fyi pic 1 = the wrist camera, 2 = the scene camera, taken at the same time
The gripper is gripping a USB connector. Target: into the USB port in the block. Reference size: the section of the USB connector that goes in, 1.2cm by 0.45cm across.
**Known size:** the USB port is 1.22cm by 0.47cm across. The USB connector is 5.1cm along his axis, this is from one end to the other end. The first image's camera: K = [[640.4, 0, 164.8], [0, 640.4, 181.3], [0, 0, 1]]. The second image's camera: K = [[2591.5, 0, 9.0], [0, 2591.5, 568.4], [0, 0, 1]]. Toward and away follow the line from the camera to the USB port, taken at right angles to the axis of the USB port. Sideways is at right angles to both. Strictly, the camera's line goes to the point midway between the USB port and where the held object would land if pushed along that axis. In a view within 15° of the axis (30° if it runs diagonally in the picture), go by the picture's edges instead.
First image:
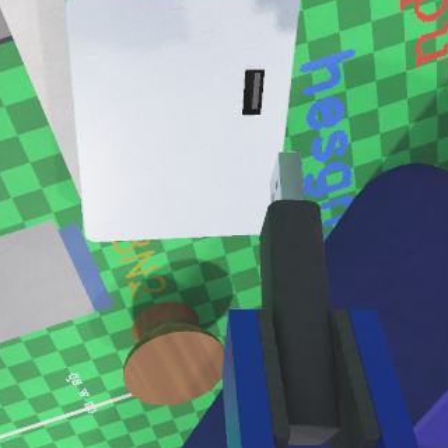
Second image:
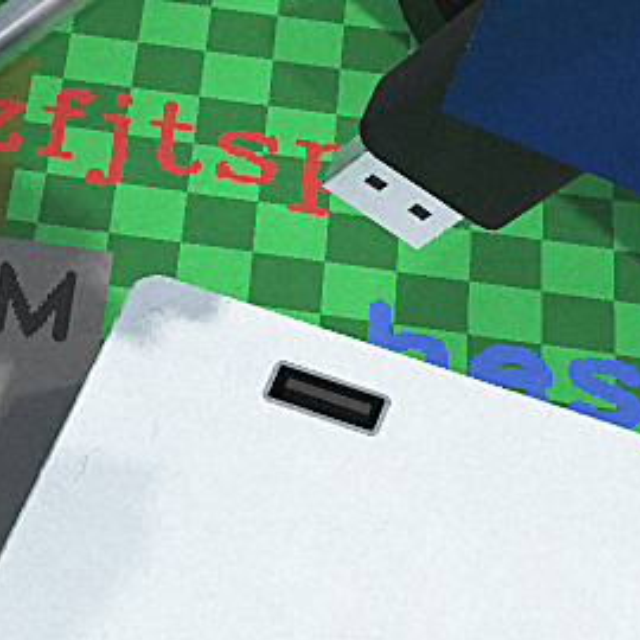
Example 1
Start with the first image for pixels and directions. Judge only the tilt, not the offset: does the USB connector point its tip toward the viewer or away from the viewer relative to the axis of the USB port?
Toward
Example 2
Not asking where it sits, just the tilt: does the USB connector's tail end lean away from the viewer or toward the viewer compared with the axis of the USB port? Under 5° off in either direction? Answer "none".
Away
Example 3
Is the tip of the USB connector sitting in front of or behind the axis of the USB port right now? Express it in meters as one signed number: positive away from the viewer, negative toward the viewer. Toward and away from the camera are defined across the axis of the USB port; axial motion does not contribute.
0.0008
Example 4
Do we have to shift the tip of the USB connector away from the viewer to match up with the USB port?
No
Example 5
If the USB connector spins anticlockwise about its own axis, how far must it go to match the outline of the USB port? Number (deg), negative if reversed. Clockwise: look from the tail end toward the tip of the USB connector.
0
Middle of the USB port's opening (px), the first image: (253, 92)
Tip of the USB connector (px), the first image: (284, 167)
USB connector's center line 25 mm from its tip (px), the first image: (292, 284)
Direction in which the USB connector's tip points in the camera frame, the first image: [0.04, -0.85, 0.52]
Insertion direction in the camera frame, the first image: [-0.07, -0.54, 0.84]
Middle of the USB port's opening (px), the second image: (326, 398)
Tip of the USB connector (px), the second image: (376, 201)
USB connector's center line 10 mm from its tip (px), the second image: (429, 162)
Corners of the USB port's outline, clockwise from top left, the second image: (281, 364), (386, 399), (372, 432), (266, 396)
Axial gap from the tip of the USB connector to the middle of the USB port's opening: 0.0337 m
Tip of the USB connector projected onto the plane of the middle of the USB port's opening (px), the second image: (334, 400)
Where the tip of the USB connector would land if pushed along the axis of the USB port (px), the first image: (253, 95)
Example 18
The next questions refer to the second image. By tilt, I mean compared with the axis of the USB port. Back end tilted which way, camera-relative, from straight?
Toward the camera.
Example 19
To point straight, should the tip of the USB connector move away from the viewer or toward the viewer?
toward
